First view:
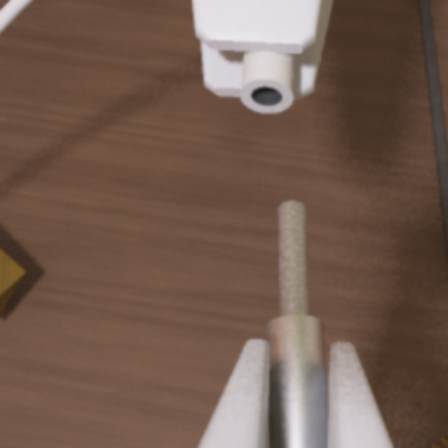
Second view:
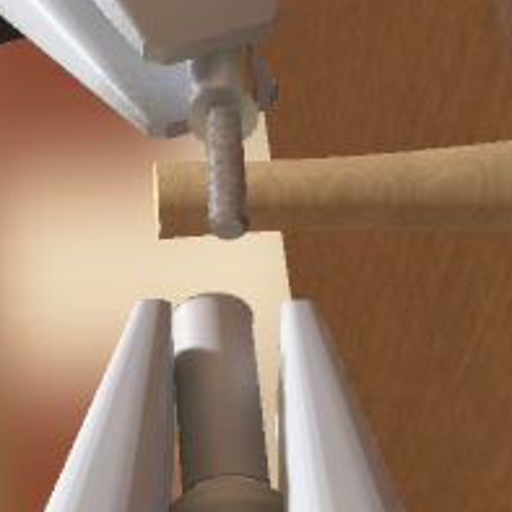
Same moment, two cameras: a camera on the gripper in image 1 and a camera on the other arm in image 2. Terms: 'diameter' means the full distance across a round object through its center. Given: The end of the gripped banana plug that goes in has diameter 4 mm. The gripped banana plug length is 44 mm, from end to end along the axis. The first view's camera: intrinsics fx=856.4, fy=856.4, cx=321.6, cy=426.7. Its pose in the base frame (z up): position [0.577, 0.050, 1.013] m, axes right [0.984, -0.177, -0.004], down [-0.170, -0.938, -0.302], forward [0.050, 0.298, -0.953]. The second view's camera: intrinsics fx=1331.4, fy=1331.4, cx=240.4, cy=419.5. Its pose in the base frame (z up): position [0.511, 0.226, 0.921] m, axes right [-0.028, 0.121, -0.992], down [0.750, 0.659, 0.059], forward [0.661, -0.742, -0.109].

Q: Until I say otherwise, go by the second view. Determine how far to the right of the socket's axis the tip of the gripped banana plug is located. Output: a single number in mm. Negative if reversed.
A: 2.5

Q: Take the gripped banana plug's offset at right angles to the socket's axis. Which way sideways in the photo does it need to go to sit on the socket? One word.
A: left

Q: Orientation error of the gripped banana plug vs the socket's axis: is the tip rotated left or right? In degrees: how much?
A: 2° left

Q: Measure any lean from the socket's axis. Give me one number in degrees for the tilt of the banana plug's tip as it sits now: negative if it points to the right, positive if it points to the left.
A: +2°

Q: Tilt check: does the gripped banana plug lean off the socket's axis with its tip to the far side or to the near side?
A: Near side

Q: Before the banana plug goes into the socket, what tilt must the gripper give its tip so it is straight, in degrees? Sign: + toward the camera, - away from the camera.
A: -4°

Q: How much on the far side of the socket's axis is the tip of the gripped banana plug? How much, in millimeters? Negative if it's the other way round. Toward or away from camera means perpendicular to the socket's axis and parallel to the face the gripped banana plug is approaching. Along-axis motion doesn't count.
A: 4.4

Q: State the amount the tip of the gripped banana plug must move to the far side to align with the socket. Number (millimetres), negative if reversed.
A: -4.4
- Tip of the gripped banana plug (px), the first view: (291, 204)
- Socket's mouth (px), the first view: (266, 96)
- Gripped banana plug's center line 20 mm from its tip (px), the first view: (295, 339)
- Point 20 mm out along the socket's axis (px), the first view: (259, 222)
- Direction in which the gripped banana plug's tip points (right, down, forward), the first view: [-0.04, -0.97, 0.23]
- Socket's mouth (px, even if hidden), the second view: (211, 321)
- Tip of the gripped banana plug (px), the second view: (229, 229)
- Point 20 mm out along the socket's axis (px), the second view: (197, 166)
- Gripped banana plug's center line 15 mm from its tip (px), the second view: (223, 134)
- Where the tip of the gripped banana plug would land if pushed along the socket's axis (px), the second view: (241, 349)
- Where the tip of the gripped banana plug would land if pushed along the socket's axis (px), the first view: (296, 109)

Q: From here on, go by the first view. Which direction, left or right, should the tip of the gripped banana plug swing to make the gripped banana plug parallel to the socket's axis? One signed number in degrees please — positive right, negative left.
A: 4

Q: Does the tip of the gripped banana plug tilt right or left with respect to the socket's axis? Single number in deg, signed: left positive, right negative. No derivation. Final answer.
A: 4

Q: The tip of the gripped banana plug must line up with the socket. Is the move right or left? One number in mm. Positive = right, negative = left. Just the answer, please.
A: -4.4
